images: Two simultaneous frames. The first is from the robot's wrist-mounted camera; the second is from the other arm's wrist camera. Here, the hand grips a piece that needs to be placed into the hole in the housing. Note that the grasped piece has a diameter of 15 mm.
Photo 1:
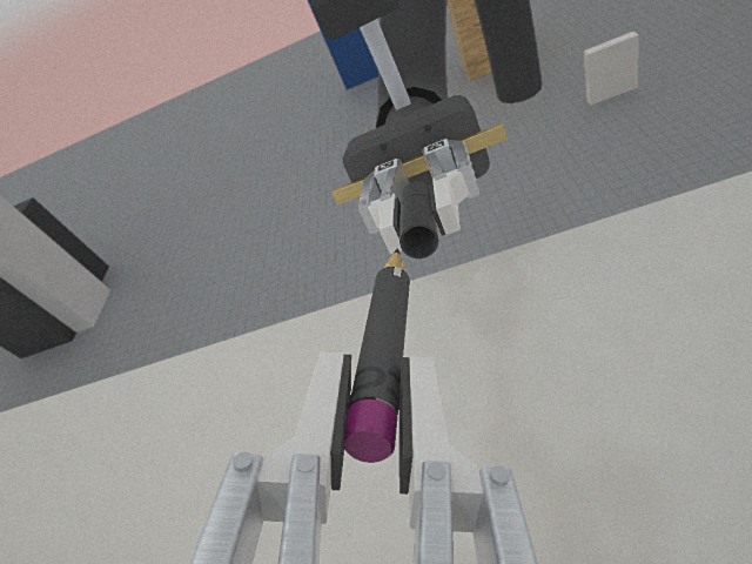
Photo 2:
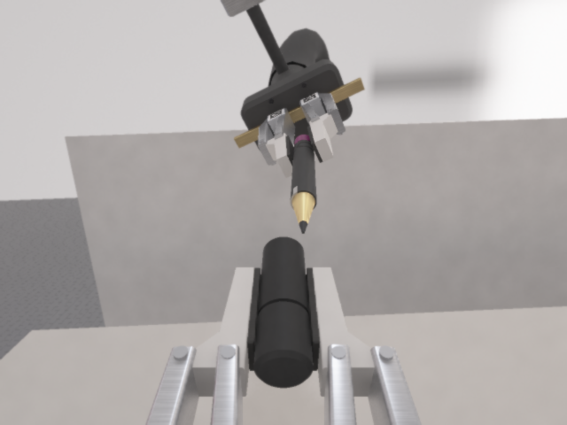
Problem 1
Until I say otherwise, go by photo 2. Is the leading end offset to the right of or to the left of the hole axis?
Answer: right
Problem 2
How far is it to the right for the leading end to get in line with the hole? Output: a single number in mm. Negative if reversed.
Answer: -9.9
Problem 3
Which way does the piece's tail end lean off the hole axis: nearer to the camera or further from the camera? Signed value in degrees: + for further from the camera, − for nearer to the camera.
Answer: -1
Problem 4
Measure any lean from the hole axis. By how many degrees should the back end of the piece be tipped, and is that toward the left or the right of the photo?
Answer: 3°, toward the left.
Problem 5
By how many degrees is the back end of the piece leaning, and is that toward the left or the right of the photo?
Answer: 3°, toward the right.
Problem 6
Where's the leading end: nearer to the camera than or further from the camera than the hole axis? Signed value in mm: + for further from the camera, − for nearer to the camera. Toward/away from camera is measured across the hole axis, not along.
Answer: -4.4
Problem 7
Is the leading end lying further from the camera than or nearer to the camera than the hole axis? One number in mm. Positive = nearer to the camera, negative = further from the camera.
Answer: +4.4
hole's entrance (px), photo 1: (419,241)
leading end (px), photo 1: (397,249)
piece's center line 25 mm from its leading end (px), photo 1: (393,276)
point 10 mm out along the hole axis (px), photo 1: (419,251)
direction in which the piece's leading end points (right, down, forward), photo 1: [0.11, -0.53, 0.84]
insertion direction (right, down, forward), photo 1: [0.05, -0.53, 0.85]
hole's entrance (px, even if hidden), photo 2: (283,253)
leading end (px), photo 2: (303,232)
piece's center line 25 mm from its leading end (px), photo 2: (303,206)
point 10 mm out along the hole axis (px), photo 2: (283,241)
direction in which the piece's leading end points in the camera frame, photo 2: [-0.05, 0.54, -0.84]
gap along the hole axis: 10.4 mm
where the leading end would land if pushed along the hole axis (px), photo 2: (304,245)
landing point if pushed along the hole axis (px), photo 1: (397,240)
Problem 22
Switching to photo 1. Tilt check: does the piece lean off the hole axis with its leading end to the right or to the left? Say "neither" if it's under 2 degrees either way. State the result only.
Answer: right
